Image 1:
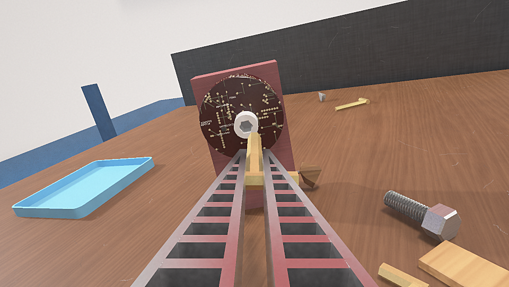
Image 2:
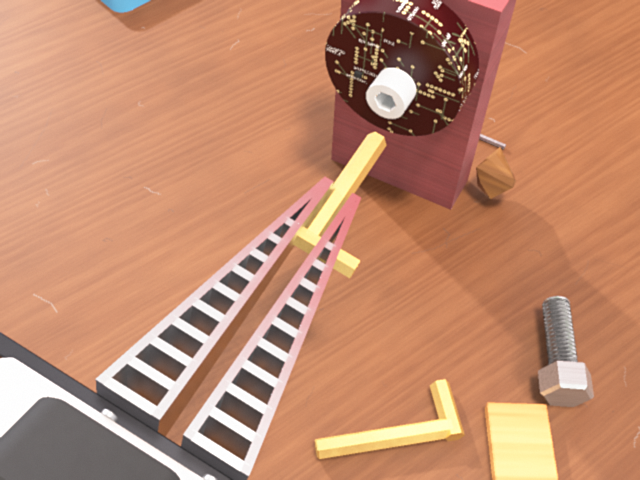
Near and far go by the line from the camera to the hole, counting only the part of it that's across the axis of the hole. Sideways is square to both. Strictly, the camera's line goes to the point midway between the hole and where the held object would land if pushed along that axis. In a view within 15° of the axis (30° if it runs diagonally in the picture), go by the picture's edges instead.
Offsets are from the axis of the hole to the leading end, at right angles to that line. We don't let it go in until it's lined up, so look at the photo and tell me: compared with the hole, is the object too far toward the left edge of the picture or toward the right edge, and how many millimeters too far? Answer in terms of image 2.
Toward the right edge, 6 mm
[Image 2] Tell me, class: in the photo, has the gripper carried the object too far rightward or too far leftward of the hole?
It has carried it too far rightward.
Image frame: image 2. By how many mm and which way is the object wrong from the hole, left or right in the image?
6 mm right
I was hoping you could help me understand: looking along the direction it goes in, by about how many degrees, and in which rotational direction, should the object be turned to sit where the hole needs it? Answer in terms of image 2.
12° counterclockwise
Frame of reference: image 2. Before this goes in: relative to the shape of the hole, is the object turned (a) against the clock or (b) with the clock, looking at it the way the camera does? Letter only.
b
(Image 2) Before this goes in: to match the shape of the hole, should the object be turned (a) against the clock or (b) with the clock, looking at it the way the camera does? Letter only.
a
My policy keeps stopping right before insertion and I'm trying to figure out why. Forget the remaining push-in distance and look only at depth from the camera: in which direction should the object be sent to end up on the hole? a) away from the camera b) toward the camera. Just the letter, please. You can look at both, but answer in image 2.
b
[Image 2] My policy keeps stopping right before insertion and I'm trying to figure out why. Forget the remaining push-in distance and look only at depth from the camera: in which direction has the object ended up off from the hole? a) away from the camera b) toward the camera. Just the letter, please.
a
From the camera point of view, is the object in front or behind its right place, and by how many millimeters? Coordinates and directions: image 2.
Behind, 1 mm
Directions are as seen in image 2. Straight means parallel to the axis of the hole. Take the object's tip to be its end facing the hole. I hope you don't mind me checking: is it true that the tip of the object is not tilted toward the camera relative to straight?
No
